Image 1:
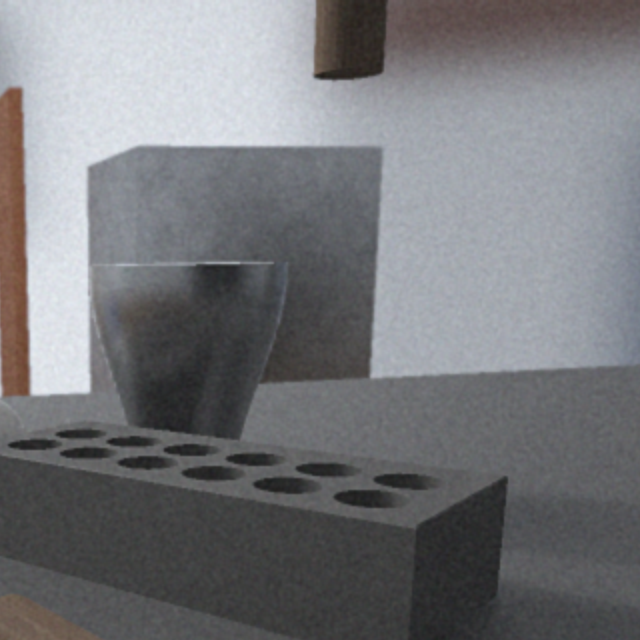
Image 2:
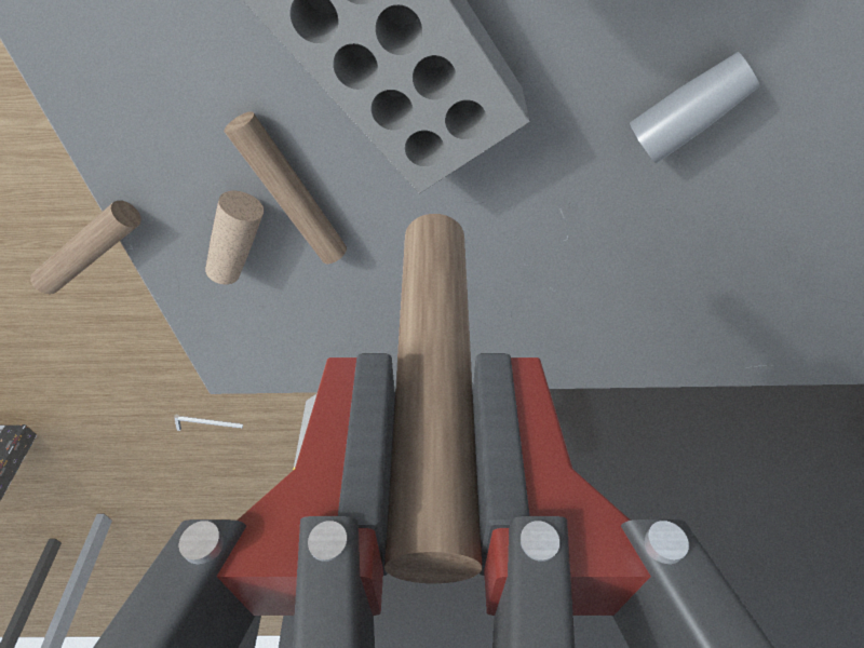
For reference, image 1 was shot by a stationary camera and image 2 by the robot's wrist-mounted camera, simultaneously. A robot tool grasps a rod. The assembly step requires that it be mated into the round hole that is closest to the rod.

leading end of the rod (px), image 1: (348,74)
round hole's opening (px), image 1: (328,469)
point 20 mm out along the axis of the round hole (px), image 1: (332,377)
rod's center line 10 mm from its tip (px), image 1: (350,18)
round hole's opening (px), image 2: (434,78)
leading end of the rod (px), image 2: (434,238)
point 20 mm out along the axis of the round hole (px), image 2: (434,108)
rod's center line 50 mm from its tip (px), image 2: (433,436)
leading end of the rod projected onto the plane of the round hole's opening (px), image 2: (434,79)
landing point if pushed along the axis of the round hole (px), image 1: (329,469)
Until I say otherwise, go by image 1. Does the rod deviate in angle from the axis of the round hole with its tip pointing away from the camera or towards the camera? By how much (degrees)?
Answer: 0 deg
